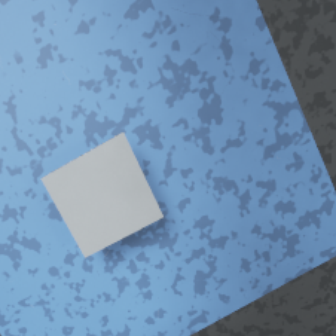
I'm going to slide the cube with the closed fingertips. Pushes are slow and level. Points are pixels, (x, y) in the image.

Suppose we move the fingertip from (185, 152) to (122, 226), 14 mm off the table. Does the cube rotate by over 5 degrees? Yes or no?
Yes
